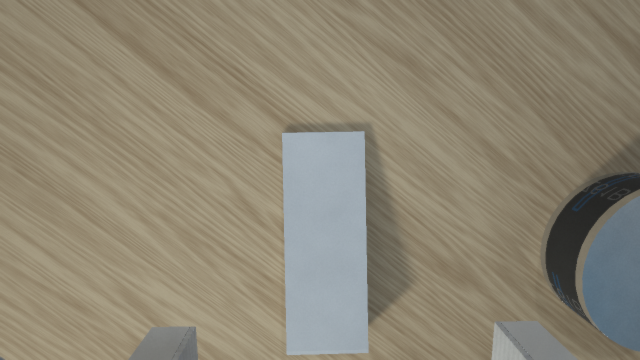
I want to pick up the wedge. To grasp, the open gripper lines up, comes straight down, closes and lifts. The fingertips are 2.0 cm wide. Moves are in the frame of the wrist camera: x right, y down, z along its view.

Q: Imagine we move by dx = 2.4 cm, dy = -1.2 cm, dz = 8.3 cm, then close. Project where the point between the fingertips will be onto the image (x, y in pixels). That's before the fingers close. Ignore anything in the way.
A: (380, 262)

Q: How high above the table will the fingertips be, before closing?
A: 0.9 cm

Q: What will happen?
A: A finger hits the wedge on the way in.

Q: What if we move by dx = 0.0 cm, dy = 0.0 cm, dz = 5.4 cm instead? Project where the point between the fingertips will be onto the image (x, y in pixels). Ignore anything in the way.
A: (338, 300)

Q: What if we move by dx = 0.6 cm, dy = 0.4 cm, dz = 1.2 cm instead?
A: (359, 347)
